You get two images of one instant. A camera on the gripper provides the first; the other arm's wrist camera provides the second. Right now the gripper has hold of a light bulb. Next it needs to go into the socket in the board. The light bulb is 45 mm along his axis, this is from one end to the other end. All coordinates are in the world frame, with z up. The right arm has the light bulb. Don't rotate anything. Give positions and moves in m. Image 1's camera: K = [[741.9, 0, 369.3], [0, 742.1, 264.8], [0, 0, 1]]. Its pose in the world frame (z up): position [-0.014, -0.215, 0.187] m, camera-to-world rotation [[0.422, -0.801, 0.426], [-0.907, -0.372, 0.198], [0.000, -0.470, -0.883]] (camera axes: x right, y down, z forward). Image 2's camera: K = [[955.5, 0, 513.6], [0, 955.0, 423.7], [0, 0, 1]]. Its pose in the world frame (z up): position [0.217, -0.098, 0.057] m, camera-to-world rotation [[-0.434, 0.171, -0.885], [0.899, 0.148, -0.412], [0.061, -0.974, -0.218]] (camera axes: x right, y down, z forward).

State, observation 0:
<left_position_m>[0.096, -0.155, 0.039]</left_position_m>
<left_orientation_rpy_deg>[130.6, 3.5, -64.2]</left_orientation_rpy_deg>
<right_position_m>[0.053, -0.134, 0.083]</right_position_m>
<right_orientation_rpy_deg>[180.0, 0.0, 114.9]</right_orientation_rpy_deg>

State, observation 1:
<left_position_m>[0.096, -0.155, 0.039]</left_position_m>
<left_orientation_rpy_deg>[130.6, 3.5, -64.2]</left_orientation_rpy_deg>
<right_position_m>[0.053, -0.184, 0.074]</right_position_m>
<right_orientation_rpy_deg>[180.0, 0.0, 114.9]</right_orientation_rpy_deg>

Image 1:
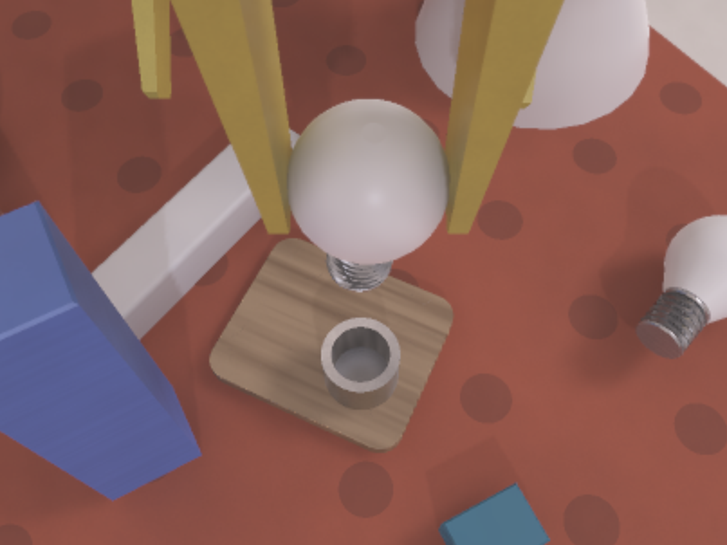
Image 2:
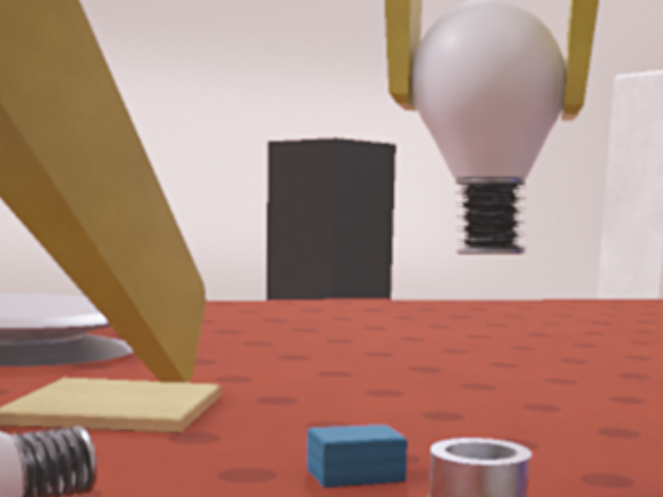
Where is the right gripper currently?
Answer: [0.053, -0.184, 0.074]
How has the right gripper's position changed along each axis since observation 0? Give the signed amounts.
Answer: [0.000, -0.050, -0.009]
